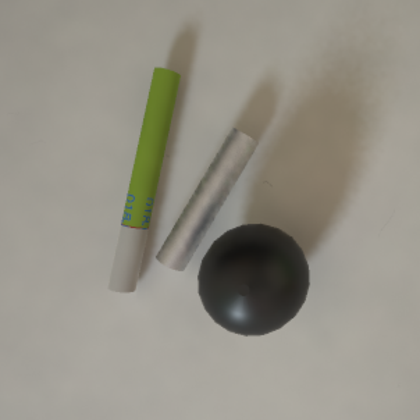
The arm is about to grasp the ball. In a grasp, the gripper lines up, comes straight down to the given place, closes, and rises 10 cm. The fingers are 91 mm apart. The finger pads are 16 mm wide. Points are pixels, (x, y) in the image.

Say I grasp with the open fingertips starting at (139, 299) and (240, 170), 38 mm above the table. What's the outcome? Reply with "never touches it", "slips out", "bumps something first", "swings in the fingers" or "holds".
never touches it
